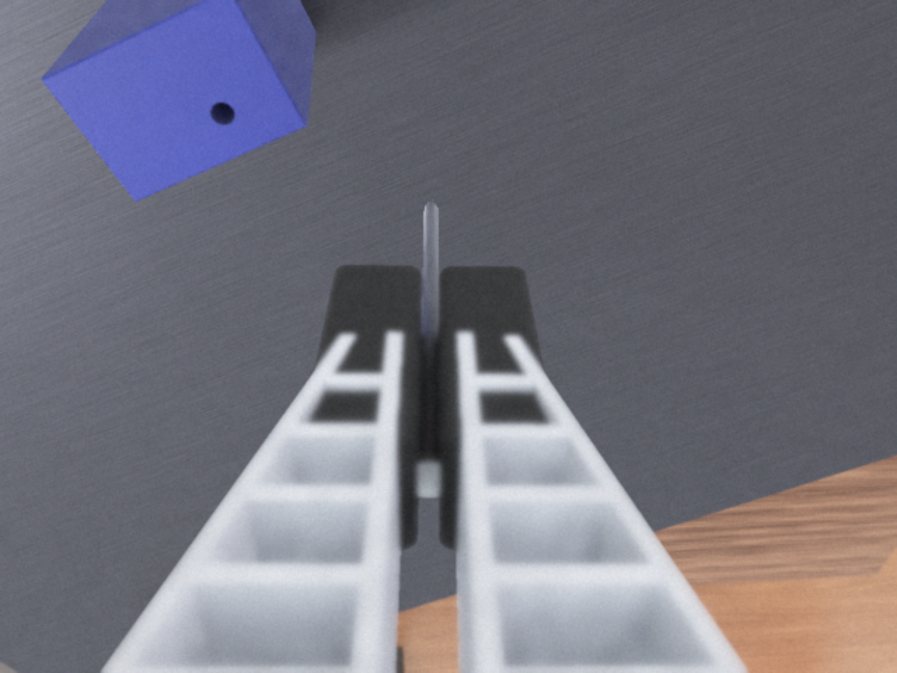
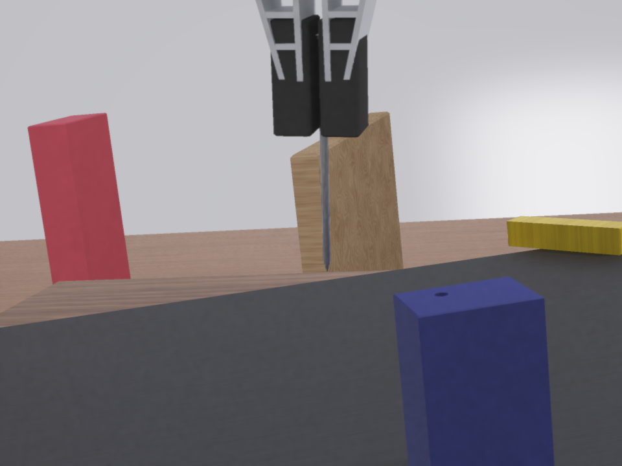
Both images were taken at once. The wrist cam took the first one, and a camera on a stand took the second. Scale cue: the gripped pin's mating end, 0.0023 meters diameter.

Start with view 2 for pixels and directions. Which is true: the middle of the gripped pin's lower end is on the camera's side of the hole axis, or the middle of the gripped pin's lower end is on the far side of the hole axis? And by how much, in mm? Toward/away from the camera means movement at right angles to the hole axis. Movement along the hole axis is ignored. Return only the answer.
far side, 20.2 mm

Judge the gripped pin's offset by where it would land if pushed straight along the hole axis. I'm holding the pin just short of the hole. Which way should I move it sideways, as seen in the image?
Right.

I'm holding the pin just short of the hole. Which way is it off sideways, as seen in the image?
Left.

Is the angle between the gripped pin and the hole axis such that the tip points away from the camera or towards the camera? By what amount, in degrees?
away, 5°

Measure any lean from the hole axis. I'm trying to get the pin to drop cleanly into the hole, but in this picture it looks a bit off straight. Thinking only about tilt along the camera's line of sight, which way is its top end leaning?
Toward the camera

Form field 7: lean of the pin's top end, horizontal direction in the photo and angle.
Right, 5°
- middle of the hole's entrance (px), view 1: (222, 113)
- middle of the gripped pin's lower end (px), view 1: (431, 200)
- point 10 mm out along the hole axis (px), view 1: (214, 140)
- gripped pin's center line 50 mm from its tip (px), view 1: (429, 382)
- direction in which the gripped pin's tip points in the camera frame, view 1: [-0.01, -0.57, 0.82]
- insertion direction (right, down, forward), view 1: [-0.11, -0.62, 0.78]
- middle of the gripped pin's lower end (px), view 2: (327, 271)
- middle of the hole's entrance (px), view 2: (441, 294)
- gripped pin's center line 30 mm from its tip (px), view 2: (324, 167)
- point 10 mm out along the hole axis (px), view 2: (438, 257)
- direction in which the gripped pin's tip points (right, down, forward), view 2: [0.03, 0.96, 0.29]
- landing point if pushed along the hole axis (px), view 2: (328, 284)
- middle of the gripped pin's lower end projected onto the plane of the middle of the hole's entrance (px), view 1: (429, 189)

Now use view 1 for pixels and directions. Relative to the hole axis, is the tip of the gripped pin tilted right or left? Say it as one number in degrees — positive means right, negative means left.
6

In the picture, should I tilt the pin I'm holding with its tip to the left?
Yes
